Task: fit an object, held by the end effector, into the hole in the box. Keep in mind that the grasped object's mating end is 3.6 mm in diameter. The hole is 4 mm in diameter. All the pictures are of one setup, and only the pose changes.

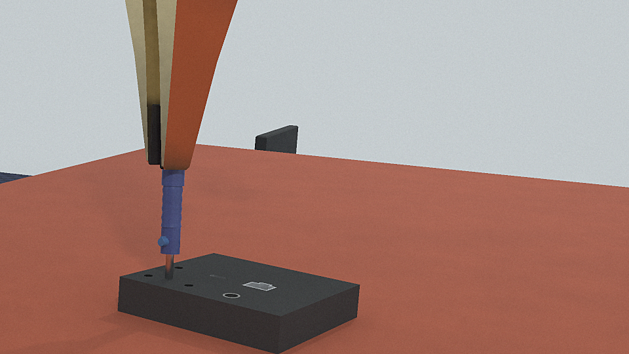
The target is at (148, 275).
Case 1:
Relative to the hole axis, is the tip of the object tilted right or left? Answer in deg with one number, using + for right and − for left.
1
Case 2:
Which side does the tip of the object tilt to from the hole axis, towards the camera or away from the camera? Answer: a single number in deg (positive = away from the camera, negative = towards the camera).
-6
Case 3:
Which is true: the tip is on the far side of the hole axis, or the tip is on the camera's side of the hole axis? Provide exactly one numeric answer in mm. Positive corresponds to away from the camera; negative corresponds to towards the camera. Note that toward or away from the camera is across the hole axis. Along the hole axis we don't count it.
-4.6

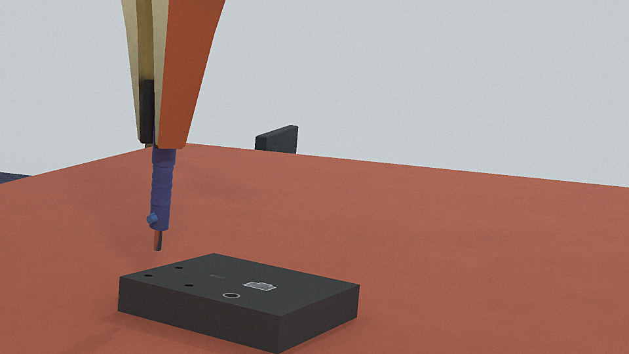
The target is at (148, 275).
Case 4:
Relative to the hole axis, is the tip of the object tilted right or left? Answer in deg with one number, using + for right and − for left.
0
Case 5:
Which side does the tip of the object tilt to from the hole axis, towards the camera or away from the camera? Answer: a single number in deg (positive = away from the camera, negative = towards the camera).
14
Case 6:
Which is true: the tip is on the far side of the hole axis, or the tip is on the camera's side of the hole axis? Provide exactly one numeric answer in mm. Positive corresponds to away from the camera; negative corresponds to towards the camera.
-4.2

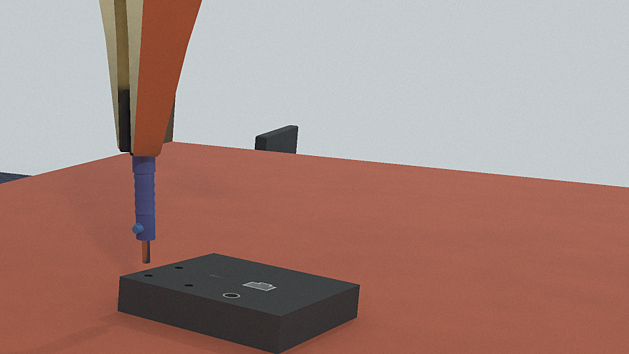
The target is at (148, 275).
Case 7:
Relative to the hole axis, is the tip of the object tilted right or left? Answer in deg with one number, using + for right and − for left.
5
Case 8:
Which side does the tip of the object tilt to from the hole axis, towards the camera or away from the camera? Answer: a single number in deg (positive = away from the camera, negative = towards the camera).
4
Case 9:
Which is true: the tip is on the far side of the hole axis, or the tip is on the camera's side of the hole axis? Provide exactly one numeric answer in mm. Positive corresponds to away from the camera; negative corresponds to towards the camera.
-2.4

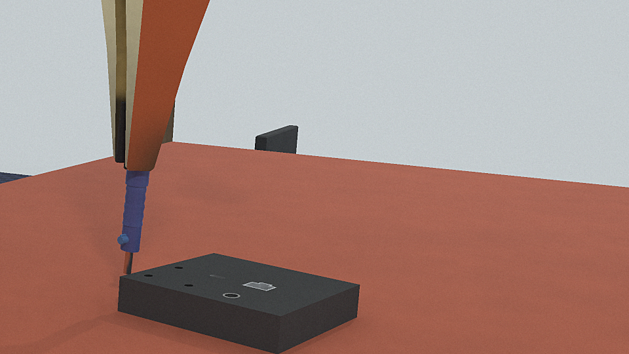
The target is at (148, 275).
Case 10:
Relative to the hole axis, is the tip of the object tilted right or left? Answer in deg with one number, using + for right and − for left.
-3
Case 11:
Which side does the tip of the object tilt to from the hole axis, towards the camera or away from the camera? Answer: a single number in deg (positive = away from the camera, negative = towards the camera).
5
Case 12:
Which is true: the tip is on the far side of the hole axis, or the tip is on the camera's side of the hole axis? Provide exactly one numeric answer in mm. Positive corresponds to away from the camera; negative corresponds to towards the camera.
1.9

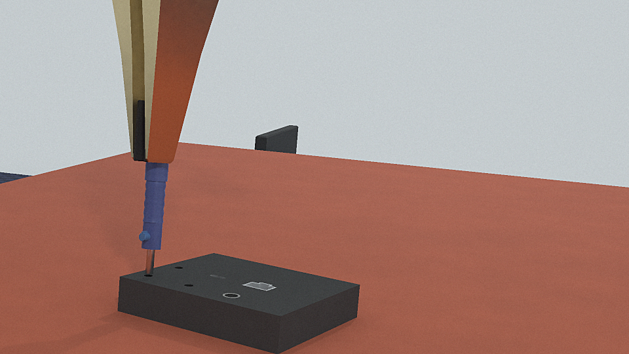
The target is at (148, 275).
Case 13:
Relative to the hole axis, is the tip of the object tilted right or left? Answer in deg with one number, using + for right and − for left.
-1
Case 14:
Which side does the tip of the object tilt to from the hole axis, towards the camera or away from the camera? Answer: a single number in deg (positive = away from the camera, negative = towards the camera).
-6
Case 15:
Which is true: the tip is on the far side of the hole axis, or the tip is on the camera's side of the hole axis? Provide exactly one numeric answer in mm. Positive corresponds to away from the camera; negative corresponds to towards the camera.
-4.1
